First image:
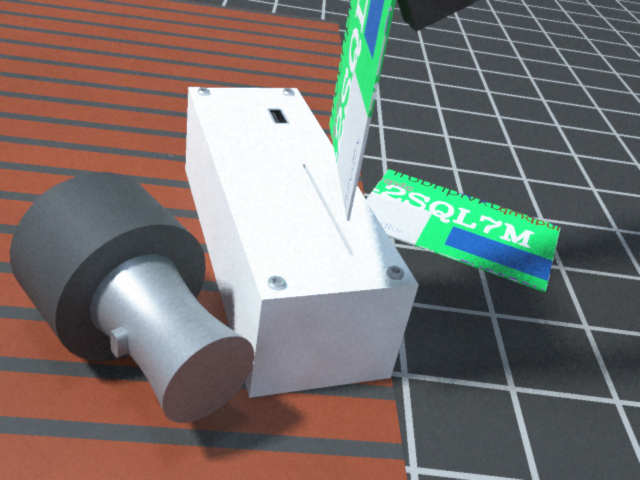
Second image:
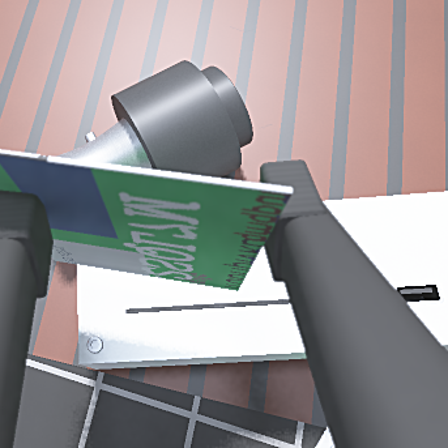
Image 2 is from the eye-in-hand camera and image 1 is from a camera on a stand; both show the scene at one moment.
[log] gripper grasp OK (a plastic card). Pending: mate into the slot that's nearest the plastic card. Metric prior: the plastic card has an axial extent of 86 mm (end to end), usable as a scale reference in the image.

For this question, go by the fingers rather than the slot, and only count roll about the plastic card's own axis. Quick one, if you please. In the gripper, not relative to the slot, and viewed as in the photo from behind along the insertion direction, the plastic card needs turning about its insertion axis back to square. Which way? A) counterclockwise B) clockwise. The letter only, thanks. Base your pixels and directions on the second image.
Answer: A
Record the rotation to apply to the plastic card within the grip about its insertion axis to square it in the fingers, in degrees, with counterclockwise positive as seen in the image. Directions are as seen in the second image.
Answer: +13°
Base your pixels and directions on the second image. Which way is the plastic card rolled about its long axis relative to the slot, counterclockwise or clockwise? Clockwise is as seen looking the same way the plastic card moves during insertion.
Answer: Clockwise
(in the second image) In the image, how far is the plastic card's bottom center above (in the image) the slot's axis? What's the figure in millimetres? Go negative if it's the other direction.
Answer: 6
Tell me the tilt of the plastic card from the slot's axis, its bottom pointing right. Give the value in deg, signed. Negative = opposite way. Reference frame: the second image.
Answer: 0
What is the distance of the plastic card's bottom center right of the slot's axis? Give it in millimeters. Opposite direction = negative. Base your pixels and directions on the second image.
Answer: -19
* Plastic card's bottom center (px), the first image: [338, 167]
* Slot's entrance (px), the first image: [326, 205]
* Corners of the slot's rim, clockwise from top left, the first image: [302, 165], [306, 165], [354, 253], [349, 254]
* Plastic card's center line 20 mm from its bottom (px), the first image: [350, 104]
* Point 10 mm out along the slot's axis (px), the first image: [330, 180]
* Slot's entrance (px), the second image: [208, 306]
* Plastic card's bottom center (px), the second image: [144, 274]
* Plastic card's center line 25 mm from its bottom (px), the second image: [138, 254]
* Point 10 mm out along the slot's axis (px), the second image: [210, 301]
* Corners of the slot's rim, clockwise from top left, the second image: [127, 308], [291, 298], [292, 303], [127, 313]
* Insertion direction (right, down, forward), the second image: [0.12, 0.42, 0.90]
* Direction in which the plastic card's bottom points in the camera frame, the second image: [0.12, 0.42, 0.90]
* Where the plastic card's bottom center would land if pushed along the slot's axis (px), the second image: [148, 289]
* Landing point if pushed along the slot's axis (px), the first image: [324, 241]
